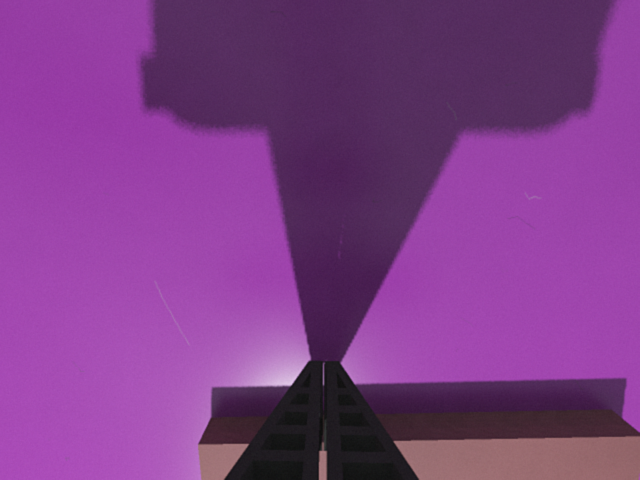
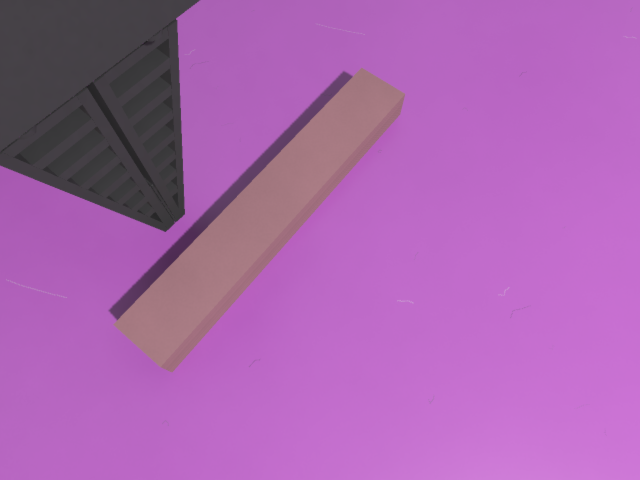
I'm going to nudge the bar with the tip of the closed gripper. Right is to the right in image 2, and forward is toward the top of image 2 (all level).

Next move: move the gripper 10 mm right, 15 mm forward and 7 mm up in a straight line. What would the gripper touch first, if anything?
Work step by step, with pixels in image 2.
Path of the gripper's tip: (166, 215) to (194, 171)
Height above the table: 6 mm to 12 mm
Nothing is in the way.
Answer: Nothing
